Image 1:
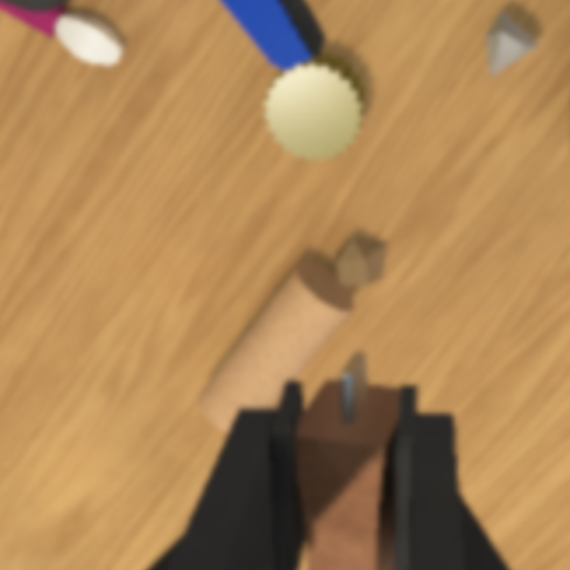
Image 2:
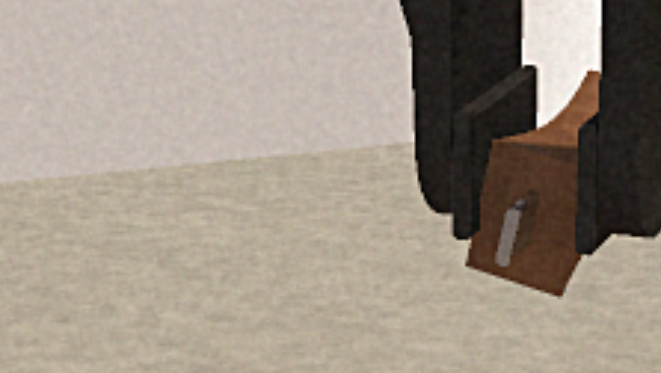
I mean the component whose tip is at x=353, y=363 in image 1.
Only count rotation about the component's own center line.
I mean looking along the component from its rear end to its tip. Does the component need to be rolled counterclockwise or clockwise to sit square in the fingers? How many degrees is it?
12° clockwise

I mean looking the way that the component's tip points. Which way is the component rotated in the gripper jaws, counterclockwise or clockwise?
Counterclockwise

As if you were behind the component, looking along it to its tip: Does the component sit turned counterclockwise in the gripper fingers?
Yes

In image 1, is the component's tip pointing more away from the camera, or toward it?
Toward
